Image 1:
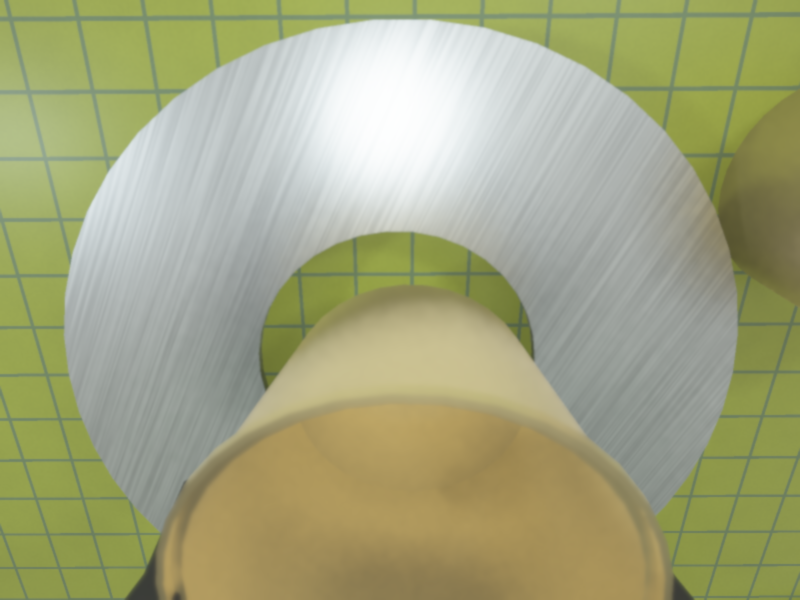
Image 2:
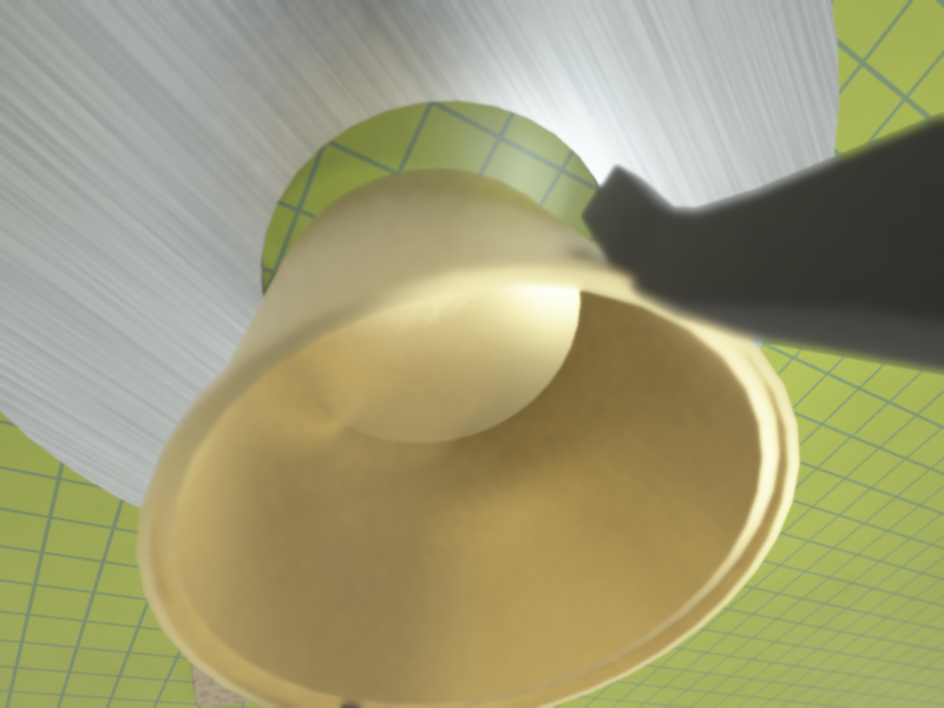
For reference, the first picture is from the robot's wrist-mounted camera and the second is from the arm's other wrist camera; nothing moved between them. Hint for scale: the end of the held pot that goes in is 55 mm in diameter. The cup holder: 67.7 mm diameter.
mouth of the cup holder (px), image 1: [396, 366]
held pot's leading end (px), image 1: [410, 397]
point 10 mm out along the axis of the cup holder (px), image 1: [397, 387]
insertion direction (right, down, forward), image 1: [0.00, -0.36, 0.93]
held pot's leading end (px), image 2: [433, 325]
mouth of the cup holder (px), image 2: [446, 289]
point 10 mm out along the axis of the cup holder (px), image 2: [453, 316]
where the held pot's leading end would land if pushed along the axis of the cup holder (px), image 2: [427, 297]
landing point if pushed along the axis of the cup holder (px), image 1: [408, 375]
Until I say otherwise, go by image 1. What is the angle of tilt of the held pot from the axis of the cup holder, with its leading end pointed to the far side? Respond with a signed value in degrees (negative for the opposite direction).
-1
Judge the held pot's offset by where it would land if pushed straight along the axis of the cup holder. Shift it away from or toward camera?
Toward
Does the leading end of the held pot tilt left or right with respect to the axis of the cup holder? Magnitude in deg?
right, 2°
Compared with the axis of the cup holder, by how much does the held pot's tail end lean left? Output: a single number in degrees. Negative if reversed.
2
